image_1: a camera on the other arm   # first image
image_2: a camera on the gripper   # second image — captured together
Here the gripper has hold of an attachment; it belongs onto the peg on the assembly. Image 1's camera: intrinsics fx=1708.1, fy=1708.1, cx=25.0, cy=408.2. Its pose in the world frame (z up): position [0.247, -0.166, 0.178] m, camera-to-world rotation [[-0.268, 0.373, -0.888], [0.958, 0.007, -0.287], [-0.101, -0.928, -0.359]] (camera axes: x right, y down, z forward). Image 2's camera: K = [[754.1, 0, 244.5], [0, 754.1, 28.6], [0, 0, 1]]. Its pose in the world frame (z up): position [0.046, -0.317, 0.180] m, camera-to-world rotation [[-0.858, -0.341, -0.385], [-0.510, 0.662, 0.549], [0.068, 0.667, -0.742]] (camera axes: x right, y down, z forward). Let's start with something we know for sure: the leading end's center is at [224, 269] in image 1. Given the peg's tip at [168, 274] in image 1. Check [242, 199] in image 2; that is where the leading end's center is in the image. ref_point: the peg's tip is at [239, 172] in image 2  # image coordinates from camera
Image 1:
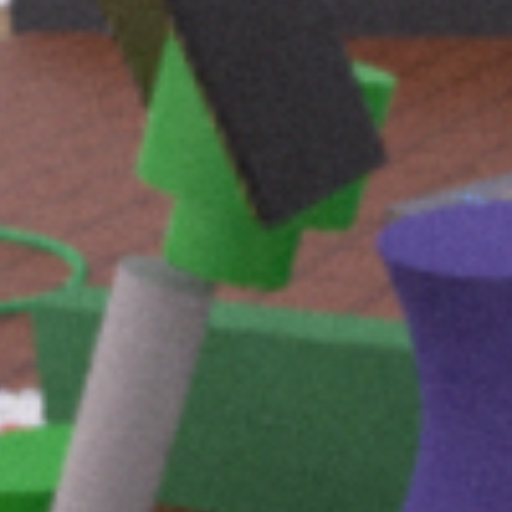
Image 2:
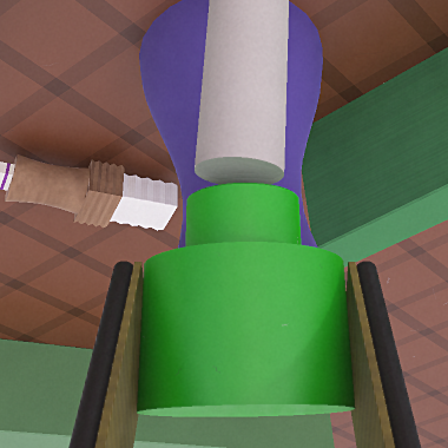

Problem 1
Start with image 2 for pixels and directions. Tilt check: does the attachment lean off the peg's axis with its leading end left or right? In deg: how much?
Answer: 4° left
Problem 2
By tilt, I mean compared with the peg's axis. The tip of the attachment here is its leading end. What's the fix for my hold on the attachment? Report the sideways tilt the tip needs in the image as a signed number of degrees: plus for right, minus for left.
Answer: 4°
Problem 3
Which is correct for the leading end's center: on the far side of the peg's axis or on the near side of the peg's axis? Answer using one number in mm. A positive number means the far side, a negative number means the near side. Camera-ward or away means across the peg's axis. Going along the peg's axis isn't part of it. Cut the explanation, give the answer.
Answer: 10
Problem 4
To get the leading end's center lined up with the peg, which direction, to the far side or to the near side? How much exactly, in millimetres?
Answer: 10 mm to the near side
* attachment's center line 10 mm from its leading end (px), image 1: [240, 211]
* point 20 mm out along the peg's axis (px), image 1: [202, 158]
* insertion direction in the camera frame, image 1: [-0.23, 0.90, 0.38]
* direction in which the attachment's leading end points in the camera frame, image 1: [-0.22, 0.92, 0.32]
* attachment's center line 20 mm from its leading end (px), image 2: [244, 309]
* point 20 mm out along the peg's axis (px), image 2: [232, 286]
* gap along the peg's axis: 2 mm
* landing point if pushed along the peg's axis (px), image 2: [243, 189]
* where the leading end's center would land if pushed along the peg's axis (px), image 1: [221, 280]
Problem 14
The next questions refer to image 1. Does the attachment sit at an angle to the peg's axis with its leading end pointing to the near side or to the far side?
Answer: near side
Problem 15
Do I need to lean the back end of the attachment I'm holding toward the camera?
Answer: Yes.
